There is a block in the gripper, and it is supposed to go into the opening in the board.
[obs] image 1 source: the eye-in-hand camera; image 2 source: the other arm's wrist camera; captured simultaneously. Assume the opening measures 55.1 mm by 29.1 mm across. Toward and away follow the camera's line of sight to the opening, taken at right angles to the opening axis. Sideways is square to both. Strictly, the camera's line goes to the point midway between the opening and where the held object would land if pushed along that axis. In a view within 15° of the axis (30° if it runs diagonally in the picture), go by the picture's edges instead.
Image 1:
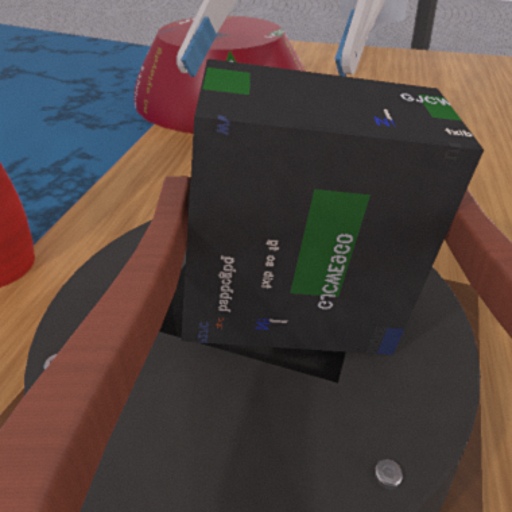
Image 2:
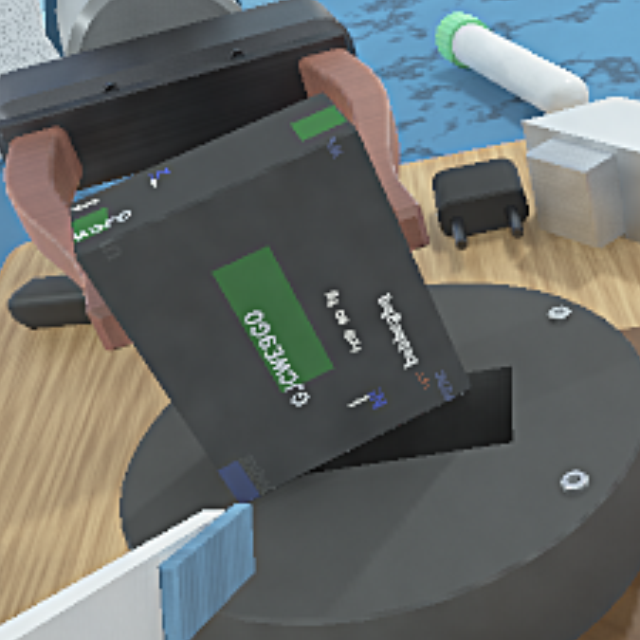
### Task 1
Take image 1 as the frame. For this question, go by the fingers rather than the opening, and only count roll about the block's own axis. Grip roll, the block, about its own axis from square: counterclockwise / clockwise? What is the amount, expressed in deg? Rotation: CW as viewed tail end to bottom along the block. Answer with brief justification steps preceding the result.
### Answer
Across its bottom, its midline runs from (189, 299) to (379, 313)
Square in the fingers, that would run from (189, 299) to (379, 313)
So it's rolled about 0°
=> 0°

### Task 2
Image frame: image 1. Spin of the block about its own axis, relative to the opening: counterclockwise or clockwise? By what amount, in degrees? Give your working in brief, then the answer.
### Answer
Across its bottom, its midline runs from (189, 299) to (379, 313)
Matched to the opening, that would run from (199, 275) to (380, 340)
So it's rolled about 21° counterclockwise
=> 21° counterclockwise

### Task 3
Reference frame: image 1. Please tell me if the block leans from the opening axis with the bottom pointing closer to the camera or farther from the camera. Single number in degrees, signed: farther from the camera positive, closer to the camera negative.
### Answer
+2

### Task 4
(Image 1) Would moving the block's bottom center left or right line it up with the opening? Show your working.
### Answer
Bottom at (286, 306), opening at (253, 312)
Gap along the axis ≈ 4.2 mm
Pushed straight in, it lands at (286, 317)
Its miss has a component of 33.0 px right
Scale that way ≈ 3.57 px/mm
Offset = 33.0 / 3.57 = 9.2 mm
=> left

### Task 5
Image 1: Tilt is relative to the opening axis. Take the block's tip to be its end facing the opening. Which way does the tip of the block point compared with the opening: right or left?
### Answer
Left

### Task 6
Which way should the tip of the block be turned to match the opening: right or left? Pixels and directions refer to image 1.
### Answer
Right

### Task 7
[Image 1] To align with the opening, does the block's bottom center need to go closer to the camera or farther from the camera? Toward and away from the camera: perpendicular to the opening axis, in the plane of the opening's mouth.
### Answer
farther

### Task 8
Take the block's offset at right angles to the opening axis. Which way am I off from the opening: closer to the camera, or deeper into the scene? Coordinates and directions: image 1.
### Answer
Closer to the camera.
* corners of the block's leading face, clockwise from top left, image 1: (194, 264), (370, 279), (390, 354), (183, 340)
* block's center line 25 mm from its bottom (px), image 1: (302, 237)
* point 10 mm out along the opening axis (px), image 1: (252, 286)
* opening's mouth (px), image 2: (391, 421)
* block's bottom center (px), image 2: (344, 416)
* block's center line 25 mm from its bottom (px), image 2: (295, 325)
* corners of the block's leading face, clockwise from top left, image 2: (225, 441), (433, 337), (469, 389), (244, 504)
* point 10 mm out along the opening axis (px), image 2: (379, 385)
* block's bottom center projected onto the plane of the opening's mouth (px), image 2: (349, 430)
